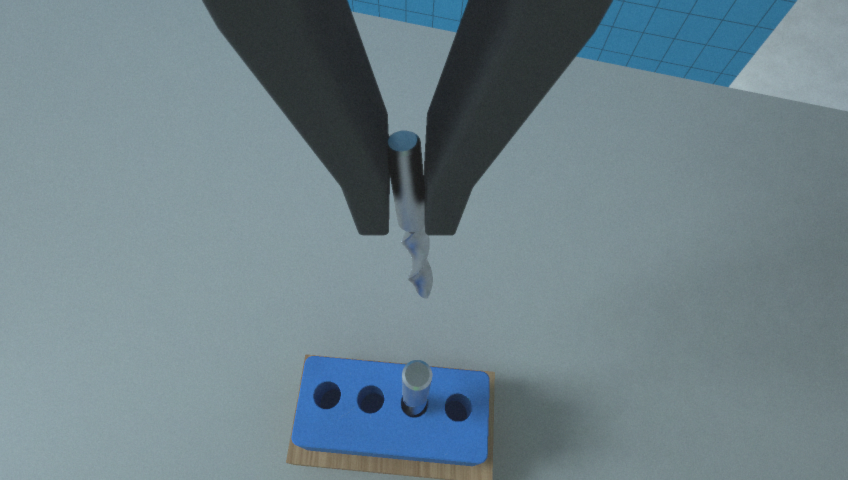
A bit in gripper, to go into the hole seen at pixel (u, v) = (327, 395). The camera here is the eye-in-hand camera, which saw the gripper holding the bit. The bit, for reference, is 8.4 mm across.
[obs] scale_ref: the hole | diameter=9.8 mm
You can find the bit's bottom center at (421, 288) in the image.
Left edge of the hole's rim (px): (313, 395)
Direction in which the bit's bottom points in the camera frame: [0.07, 0.58, 0.81]
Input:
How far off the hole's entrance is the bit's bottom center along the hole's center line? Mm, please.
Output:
Hard to tell from nearly end-on: about 18 to 39 mm. A look from the side would help.
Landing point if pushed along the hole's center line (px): (419, 316)
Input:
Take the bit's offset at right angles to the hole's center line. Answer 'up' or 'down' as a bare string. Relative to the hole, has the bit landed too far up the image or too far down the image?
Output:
up
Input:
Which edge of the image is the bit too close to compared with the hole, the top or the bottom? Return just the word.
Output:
top
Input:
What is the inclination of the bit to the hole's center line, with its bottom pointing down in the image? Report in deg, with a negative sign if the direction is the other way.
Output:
9.1
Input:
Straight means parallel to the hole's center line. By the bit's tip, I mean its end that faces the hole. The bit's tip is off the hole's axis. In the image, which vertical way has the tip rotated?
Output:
Down
